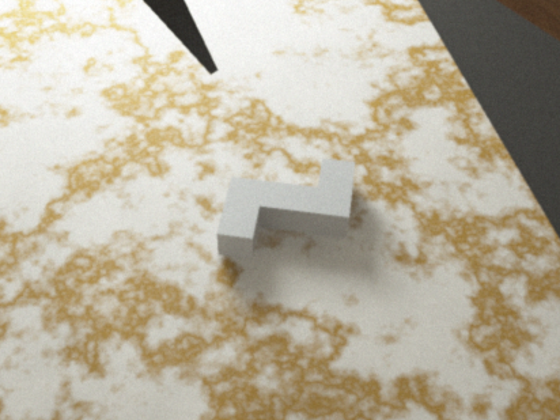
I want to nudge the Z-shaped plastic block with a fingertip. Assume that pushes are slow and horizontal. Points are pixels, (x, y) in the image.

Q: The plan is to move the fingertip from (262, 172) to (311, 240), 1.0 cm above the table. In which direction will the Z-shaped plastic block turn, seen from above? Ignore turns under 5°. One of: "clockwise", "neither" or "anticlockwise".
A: anticlockwise
